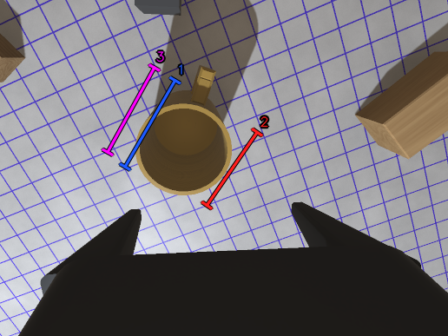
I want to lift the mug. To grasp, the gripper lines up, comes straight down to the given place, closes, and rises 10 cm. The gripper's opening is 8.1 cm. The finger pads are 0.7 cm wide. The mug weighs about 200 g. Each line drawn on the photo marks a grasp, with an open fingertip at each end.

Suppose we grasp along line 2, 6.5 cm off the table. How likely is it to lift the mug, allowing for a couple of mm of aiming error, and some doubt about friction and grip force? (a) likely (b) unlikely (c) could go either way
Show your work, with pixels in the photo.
Open fingertips: (206, 205) and (257, 132)
Way in: clear.
Between the pads: nothing. They close 0.7 cm to the side of it.
Answer: b
